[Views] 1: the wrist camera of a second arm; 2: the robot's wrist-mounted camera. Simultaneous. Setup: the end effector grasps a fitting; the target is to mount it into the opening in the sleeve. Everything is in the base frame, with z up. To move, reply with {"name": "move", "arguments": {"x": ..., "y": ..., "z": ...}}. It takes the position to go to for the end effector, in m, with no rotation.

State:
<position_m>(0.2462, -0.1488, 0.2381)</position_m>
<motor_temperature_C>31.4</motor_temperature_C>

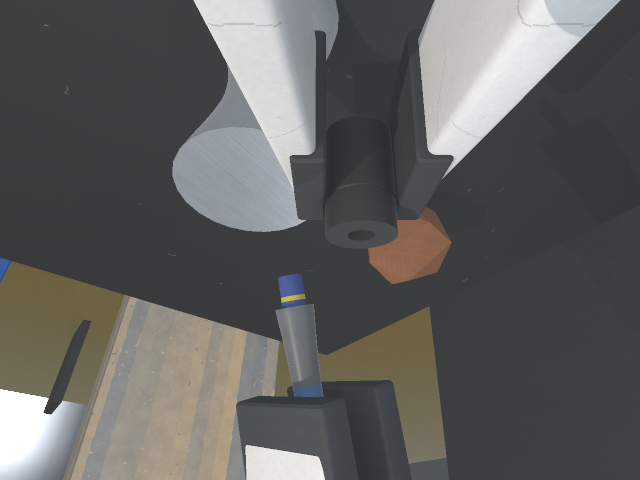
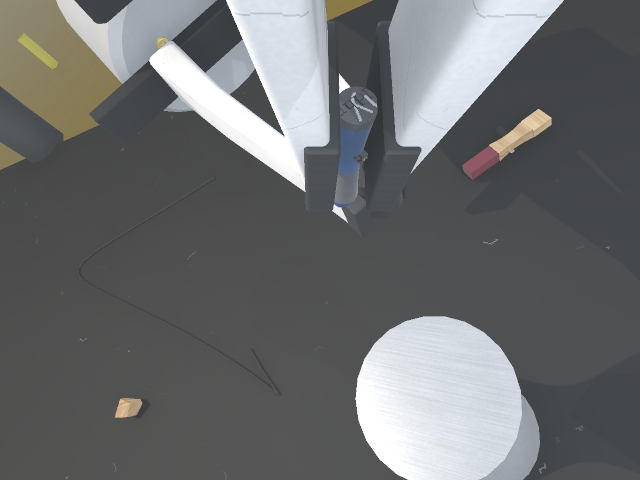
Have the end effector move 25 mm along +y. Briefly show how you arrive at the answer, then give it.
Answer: Now at (0.2462, -0.1488, 0.2381)
Move by (0.0000, 0.0250, 0.0000)
x: 0.2462 + 0.0000 = 0.2462
y: -0.1488 + 0.0250 = -0.1238
z: 0.2381 + 0.0000 = 0.2381
Final answer: {"name": "move", "arguments": {"x": 0.2462, "y": -0.1238, "z": 0.2381}}
